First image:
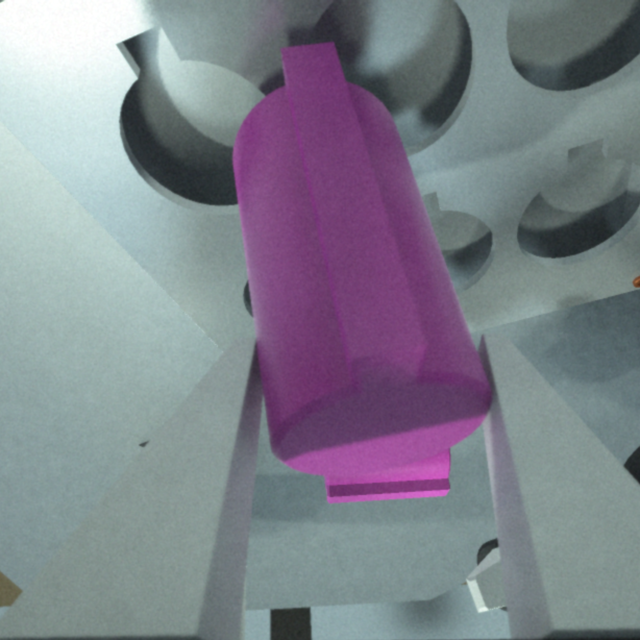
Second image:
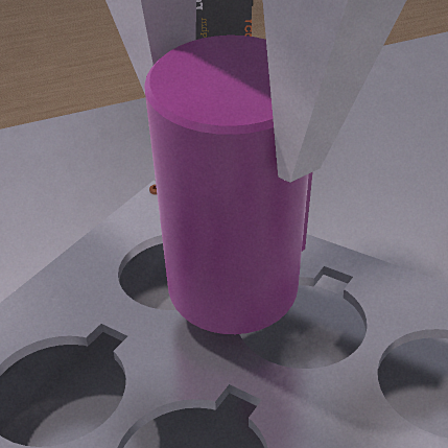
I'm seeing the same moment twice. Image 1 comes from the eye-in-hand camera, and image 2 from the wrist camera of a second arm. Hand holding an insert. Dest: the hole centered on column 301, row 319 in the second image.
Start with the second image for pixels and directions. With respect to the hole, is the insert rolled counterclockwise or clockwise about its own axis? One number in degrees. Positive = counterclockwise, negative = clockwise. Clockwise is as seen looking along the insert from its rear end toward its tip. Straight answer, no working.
-16
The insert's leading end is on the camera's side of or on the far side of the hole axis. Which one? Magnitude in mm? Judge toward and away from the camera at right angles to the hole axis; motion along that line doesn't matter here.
far side, 4.4 mm
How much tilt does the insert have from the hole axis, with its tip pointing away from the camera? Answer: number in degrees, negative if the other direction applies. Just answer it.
7
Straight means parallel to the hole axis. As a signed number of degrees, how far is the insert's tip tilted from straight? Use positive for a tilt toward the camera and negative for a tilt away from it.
-7°
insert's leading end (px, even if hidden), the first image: [317, 159]
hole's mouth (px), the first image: [389, 81]
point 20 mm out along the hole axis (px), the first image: [401, 134]
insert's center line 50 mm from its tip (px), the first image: [361, 341]
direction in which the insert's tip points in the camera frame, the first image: [-0.21, -0.88, 0.44]
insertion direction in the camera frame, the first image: [-0.10, -0.85, 0.51]
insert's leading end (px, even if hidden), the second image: [233, 284]
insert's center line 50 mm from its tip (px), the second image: [231, 147]
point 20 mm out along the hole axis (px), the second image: [304, 267]
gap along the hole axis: 9.2 mm
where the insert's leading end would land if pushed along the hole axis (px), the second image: [233, 307]
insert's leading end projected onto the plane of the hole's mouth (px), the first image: [315, 135]
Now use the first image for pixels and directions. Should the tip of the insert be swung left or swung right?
It should be swung right.
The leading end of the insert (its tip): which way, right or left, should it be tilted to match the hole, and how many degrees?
Right, 5°
